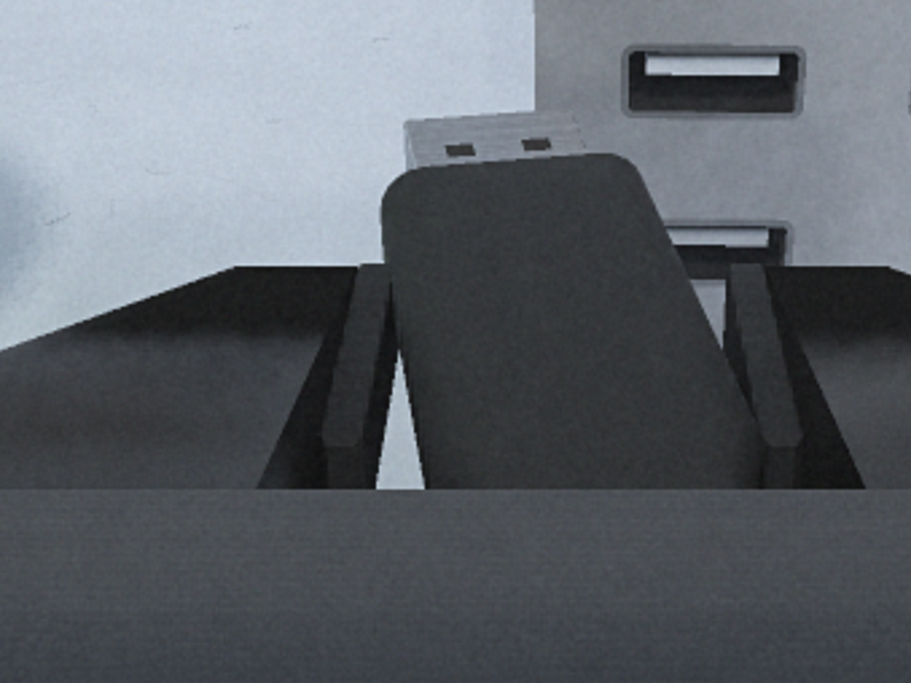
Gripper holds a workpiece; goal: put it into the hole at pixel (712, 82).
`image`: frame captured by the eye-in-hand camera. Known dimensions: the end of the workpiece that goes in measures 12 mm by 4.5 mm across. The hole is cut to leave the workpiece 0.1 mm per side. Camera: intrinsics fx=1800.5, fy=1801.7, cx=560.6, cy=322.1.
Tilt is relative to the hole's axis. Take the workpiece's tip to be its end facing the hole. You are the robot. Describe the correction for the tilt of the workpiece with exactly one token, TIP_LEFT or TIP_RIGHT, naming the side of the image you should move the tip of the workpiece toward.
TIP_RIGHT
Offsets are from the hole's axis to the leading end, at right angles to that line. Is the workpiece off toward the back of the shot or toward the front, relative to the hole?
Toward the back
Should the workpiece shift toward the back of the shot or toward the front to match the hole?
Toward the front
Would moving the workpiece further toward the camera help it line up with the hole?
Yes
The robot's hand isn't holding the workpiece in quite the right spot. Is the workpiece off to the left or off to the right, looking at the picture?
It's off to the left.
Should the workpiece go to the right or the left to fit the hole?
It should go to the right.
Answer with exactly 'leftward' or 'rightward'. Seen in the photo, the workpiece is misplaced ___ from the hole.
leftward
